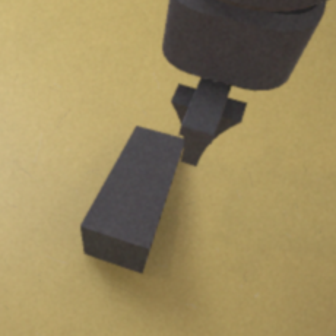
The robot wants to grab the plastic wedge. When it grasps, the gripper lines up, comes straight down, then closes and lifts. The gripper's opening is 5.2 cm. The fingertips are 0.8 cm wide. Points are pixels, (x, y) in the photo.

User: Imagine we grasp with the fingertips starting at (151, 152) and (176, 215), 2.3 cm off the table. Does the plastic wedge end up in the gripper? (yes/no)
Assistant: no
